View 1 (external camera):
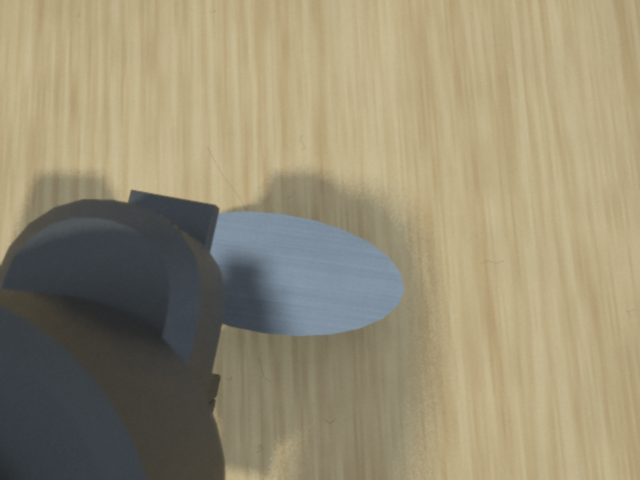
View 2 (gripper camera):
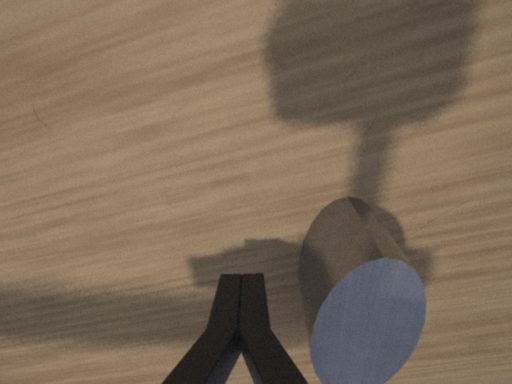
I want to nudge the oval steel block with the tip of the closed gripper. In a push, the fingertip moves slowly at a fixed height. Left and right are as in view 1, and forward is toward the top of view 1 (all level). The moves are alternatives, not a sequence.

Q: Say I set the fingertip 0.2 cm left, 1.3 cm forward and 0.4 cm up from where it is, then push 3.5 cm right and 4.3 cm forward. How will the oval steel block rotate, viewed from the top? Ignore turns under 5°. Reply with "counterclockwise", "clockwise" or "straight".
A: clockwise

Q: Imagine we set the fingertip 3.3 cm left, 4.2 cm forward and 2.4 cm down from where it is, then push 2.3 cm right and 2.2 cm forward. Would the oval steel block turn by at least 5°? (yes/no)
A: yes

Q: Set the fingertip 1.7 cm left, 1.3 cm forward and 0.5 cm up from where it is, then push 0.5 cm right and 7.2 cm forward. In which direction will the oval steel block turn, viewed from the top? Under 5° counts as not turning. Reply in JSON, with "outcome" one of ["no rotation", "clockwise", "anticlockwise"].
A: {"outcome": "clockwise"}

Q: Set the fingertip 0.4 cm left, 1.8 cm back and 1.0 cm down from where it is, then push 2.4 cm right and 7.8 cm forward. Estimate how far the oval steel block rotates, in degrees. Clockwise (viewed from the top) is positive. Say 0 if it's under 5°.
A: 35

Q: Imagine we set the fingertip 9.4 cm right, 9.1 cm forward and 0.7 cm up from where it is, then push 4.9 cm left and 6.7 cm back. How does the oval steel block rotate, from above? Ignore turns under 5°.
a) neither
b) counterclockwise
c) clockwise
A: c

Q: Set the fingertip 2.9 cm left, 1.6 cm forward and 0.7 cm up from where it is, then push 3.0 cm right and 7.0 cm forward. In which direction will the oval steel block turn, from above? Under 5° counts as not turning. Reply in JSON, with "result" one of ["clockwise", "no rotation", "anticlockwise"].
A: {"result": "clockwise"}

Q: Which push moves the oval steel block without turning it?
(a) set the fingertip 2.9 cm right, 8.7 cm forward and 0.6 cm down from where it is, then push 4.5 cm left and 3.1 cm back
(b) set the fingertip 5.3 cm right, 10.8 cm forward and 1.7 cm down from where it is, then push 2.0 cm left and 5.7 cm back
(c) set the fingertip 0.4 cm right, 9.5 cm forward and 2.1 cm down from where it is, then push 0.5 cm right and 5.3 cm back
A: (b)

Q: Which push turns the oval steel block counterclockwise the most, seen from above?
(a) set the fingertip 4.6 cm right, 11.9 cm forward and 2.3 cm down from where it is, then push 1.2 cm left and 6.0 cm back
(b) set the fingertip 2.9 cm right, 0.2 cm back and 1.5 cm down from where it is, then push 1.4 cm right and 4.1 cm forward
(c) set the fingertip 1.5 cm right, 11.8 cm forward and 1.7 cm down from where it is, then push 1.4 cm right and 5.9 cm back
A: (b)
